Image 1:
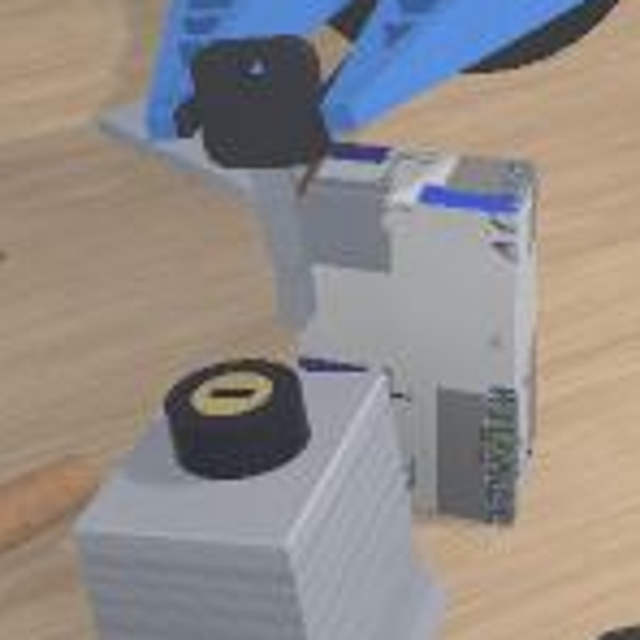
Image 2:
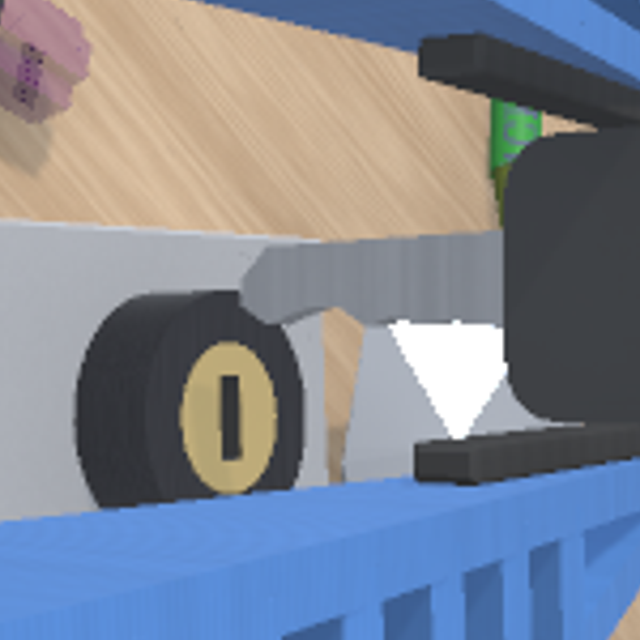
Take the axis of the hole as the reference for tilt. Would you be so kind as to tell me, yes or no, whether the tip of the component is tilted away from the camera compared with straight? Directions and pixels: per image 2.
Yes
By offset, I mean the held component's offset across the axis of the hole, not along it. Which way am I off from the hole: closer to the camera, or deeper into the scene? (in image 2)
Closer to the camera.
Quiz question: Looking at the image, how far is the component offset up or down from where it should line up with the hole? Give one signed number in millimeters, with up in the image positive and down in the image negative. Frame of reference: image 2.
+10 mm
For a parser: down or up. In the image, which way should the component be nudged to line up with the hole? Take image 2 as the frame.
down
